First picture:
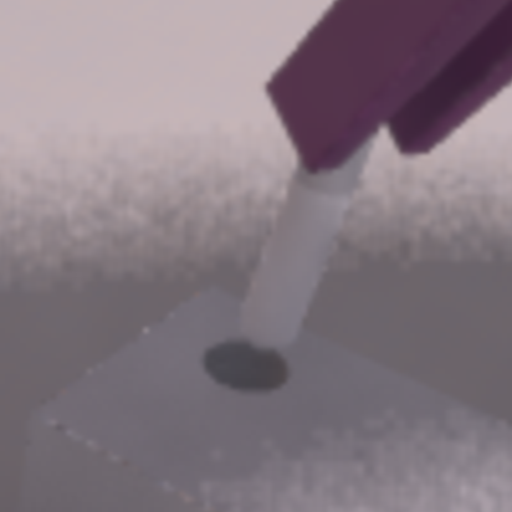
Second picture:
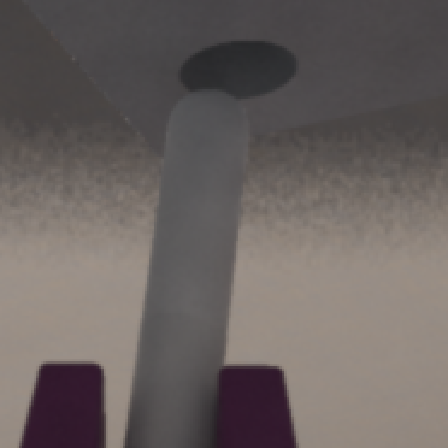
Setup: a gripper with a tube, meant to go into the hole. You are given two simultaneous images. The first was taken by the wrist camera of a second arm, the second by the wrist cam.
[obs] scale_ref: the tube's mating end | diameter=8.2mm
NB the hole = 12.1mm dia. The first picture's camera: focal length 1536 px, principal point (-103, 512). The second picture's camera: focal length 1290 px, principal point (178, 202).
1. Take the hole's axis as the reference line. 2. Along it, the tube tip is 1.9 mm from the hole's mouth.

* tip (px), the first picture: (259, 346)
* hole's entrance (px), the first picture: (246, 366)
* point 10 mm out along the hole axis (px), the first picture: (260, 306)
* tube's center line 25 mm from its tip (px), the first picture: (323, 181)
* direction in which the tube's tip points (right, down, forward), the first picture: [-0.20, 0.79, 0.57]
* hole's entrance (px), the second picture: (238, 71)
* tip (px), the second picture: (212, 94)
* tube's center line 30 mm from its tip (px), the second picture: (177, 381)
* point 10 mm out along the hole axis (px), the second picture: (247, 160)
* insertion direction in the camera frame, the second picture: [-0.07, -0.91, 0.40]
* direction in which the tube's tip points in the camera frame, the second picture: [0.12, -0.91, 0.39]
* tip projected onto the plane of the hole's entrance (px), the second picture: (211, 77)
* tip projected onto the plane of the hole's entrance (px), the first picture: (257, 357)

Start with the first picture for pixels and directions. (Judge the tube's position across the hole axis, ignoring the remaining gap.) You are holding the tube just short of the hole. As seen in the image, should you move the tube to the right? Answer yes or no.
No

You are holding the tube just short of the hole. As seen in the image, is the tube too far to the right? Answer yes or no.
Yes

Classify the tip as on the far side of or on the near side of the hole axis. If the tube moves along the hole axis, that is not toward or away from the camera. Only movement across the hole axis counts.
far side

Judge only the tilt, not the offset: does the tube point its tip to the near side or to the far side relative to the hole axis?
near side
